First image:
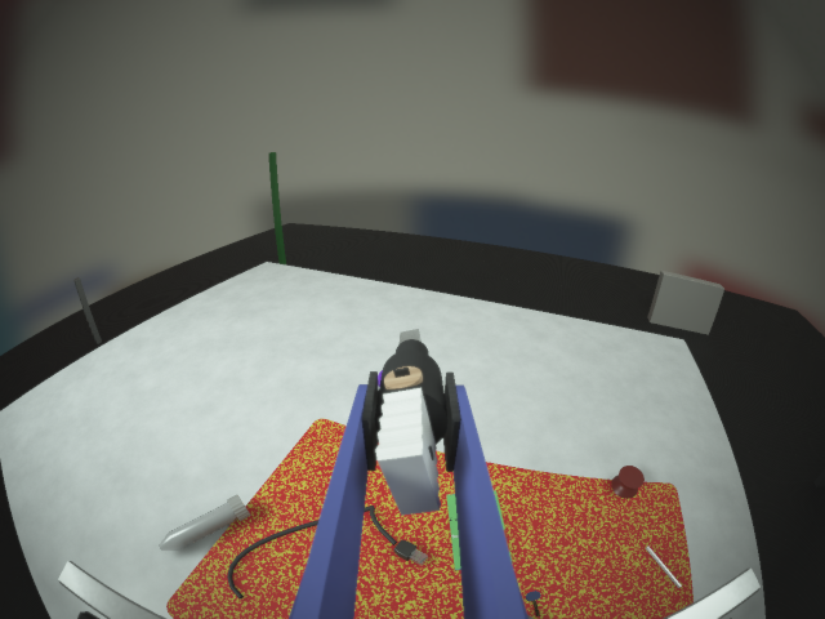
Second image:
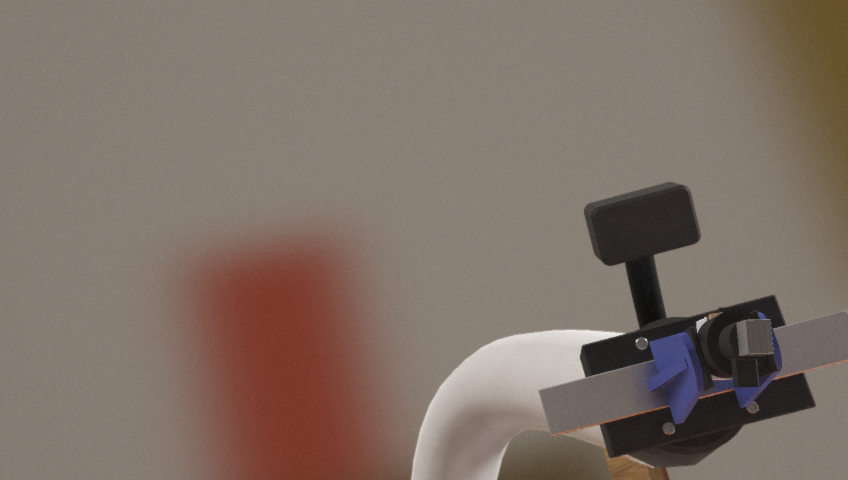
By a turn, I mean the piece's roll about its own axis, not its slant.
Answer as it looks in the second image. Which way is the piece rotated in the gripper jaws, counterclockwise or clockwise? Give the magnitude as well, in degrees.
13 degrees clockwise
